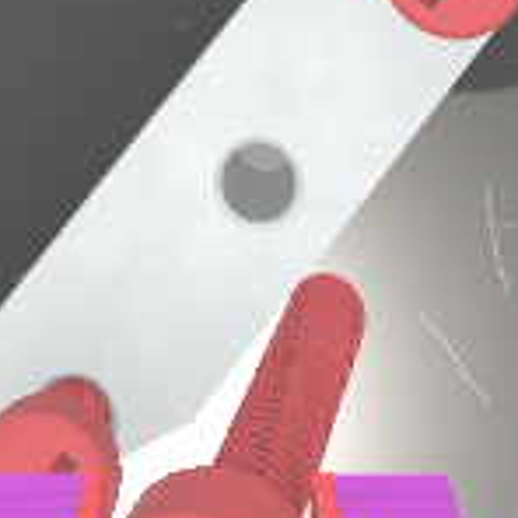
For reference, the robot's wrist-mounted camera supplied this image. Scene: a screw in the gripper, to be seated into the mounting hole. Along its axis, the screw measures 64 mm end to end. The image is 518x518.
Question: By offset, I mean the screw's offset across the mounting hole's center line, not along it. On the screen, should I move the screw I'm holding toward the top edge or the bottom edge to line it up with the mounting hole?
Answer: top

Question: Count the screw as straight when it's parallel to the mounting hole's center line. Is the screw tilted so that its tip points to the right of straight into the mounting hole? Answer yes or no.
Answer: yes

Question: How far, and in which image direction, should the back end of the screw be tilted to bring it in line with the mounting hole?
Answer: 11° to the right

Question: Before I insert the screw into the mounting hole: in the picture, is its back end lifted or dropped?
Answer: Dropped

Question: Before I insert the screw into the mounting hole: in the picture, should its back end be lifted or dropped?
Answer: Lifted

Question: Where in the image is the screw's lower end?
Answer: [328, 311]

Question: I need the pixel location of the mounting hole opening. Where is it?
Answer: [258, 184]

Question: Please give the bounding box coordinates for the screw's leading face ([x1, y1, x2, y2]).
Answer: [291, 272, 365, 350]

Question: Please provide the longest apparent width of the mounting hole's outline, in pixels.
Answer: 80 px

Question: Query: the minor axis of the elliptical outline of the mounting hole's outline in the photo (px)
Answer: 74 px

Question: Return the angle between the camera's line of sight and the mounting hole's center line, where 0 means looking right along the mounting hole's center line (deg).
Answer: 11°

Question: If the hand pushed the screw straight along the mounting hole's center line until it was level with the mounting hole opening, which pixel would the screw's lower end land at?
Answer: [326, 269]
